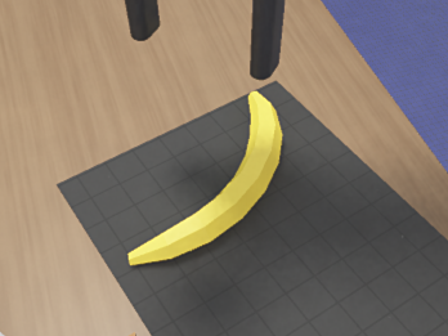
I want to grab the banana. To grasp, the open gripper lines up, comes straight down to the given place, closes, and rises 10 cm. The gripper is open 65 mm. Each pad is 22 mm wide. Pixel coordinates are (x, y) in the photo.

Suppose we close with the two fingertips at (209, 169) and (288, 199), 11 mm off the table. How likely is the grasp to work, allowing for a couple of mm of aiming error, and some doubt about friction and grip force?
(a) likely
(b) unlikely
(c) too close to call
c
